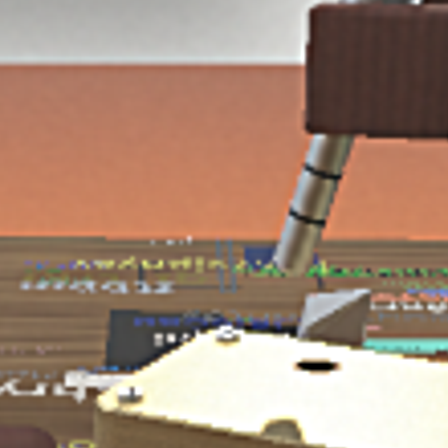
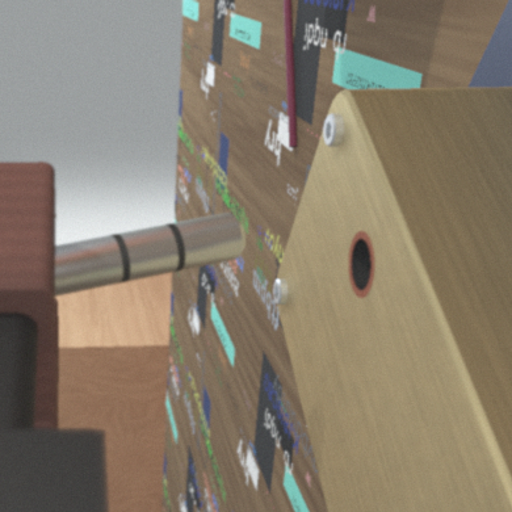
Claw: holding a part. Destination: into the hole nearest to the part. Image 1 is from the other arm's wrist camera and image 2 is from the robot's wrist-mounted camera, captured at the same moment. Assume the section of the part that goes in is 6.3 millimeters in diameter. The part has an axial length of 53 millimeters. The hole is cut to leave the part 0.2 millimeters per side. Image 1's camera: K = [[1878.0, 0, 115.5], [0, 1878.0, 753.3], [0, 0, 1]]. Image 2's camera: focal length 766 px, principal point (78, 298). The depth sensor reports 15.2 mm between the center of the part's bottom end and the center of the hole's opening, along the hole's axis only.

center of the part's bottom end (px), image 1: (289, 270)
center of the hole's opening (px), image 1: (316, 366)
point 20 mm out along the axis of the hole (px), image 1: (323, 244)
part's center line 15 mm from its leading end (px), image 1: (319, 181)
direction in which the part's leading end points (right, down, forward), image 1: [-0.26, 0.80, 0.55]
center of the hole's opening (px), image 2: (361, 264)
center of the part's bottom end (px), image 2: (237, 234)
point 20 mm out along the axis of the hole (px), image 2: (207, 267)
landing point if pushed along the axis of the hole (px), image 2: (350, 232)
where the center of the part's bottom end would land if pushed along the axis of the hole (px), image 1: (285, 361)

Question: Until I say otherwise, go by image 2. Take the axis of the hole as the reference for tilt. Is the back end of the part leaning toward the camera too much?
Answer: Yes

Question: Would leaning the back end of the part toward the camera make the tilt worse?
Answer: Yes

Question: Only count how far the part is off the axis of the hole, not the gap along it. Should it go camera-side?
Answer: Yes.

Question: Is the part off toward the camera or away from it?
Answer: away

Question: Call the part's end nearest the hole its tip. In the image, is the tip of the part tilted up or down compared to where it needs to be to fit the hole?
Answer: up

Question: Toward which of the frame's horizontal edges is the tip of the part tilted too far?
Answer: Toward the top edge

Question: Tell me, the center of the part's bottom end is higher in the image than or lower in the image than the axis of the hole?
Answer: higher

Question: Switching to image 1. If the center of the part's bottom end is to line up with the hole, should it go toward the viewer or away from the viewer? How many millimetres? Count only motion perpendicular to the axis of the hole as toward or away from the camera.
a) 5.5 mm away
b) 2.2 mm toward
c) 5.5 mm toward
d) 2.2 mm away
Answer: b

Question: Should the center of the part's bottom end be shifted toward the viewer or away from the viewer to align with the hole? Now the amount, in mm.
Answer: 2.2 mm toward
